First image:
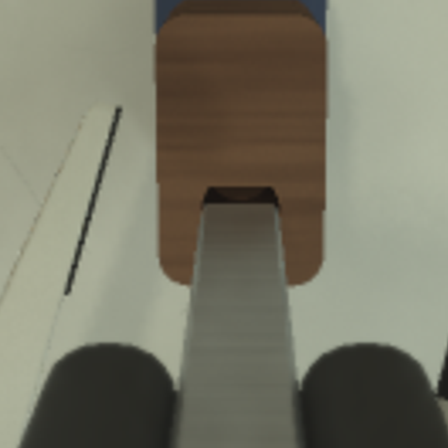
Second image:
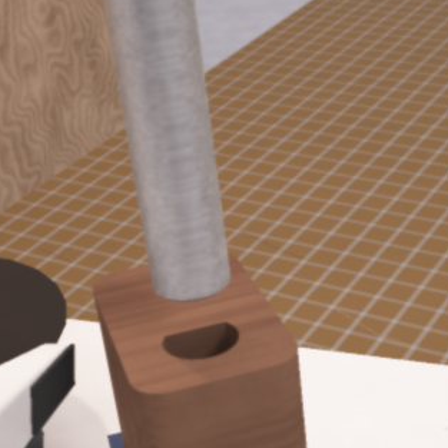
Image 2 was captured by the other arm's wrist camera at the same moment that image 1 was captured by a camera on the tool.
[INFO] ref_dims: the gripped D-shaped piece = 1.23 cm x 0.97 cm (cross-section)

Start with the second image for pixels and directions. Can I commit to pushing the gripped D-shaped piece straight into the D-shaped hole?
Yes. It's lined up and straight, so push it straight in.
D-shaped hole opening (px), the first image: (240, 208)
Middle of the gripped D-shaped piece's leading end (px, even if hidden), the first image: (239, 224)
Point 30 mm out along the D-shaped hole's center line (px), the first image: (241, 260)
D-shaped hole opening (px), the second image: (200, 339)
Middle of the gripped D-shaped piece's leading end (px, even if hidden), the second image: (192, 284)
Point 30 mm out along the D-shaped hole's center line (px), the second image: (175, 165)
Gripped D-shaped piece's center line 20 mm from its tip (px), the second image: (174, 165)
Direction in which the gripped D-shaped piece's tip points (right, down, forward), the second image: [0.11, 0.85, 0.52]
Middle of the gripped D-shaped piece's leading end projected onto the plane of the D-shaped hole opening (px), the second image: (200, 339)
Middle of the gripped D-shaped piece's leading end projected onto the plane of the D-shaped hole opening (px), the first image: (239, 208)
